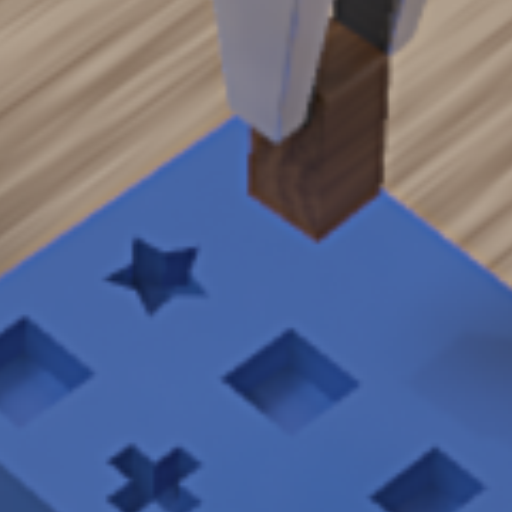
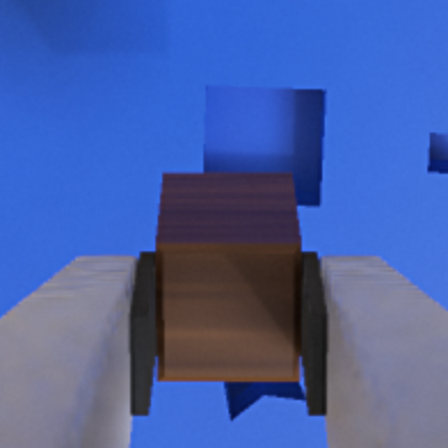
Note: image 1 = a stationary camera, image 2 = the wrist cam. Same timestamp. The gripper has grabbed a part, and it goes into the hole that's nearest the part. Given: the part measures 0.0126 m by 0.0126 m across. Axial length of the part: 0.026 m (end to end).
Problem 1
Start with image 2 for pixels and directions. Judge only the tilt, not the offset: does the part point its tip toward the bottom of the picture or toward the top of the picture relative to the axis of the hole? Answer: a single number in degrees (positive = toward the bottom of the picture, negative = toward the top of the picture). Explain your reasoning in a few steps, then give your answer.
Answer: Tip at [227, 232]
20 mm back along its center line: [228, 293]
If it were straight, that would be at [227, 287]
The difference has a component of 6.1 px toward the bottom of the picture
At about 10.84 px/mm, that's 6.1 / 10.84 = 0.6 mm
Its rear end leans asin(0.6 / 20) = 2° that way, so its tip points toward the top of the picture
So: -2

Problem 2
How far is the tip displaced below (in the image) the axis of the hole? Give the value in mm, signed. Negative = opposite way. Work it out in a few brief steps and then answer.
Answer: Tip at [227, 232], hole at [263, 146]
Gap along the axis ≈ 31.5 mm
Pushed straight in, it lands at [227, 164]
Its miss has a component of 18.4 px toward the bottom of the picture
Scale that way ≈ 8.64 px/mm
Offset = 18.4 / 8.64 = 2.1 mm
So: 2.1

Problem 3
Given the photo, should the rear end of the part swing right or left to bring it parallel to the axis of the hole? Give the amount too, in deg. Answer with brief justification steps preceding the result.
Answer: Tip at [227, 232]
20 mm back along its center line: [228, 293]
If it were straight, that would be at [227, 287]
The difference has a component of 1.1 px right
At about 11.25 px/mm, that's 1.1 / 11.25 = 0.1 mm
Its rear end leans asin(0.1 / 20) = 0° that way
So: 0 deg
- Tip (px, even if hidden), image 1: [314, 197]
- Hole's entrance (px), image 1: [290, 381]
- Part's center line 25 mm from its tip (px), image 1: [321, 62]
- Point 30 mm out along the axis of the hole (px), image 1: [304, 230]
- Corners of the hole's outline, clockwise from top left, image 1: [219, 378], [290, 327], [362, 384], [291, 437]
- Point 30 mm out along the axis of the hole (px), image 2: [268, 207]
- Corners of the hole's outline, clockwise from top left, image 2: [206, 85], [326, 89], [320, 206], [201, 202]
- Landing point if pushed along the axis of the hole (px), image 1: [299, 356]

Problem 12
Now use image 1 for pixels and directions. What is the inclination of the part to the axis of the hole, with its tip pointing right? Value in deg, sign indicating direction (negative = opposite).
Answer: 1

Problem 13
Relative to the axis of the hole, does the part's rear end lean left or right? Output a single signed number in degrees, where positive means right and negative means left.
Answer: -1
